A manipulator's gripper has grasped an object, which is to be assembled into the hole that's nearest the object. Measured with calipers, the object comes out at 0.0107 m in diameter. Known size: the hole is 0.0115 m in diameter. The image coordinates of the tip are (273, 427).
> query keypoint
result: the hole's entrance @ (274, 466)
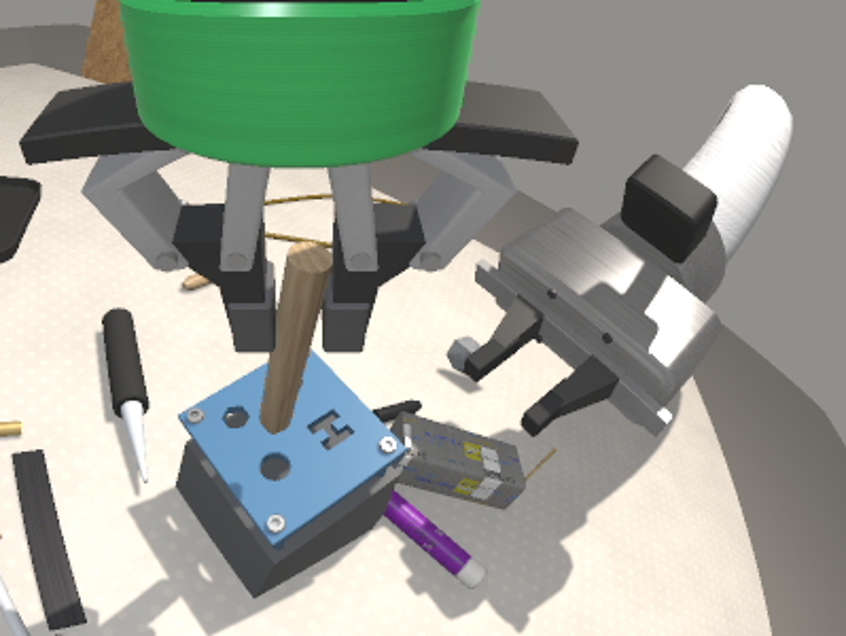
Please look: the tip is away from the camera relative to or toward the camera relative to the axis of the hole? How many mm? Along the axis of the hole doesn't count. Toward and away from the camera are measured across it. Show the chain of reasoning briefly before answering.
Tip at (273, 427), hole at (274, 466)
Gap along the axis ≈ 22.4 mm
Pushed straight in, it lands at (275, 457)
Its miss has a component of 9.0 px away from the camera
Scale that way ≈ 2.37 px/mm
Offset = 9.0 / 2.37 = 3.8 mm
=> away, 3.8 mm

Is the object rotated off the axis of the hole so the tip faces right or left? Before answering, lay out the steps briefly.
Tip at (273, 427)
50 mm back along its center line: (293, 333)
If it were straight, that would be at (265, 333)
The difference has a component of 28.0 px right
At about 3.76 px/mm, that's 28.0 / 3.76 = 7.4 mm
Its rear end leans asin(7.4 / 50) = 9° that way, so its tip points left
=> left
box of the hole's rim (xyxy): [259, 452, 289, 480]
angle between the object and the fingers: 9°
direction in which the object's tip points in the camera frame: [-0.15, 0.58, 0.80]
